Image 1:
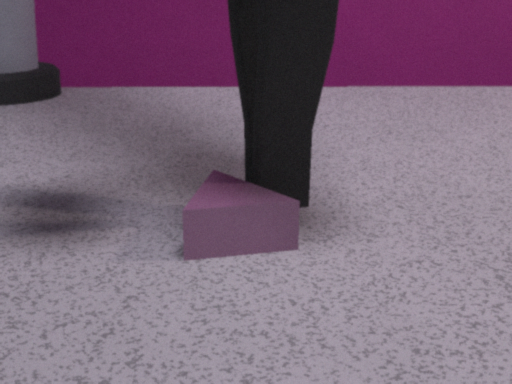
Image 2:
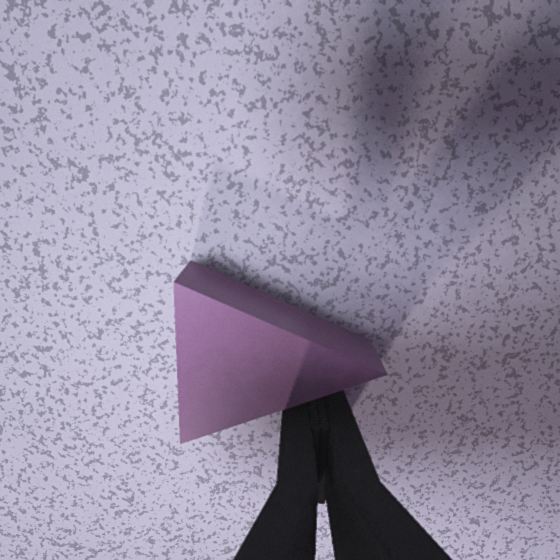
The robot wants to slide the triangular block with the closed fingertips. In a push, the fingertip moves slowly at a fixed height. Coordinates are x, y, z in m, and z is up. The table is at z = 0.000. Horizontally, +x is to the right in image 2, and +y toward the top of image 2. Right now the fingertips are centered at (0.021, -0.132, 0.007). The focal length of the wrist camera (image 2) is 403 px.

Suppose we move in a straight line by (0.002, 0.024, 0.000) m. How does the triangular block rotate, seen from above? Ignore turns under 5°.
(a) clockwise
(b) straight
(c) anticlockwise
c

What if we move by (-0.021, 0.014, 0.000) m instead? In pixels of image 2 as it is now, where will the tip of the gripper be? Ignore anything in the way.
(229, 375)
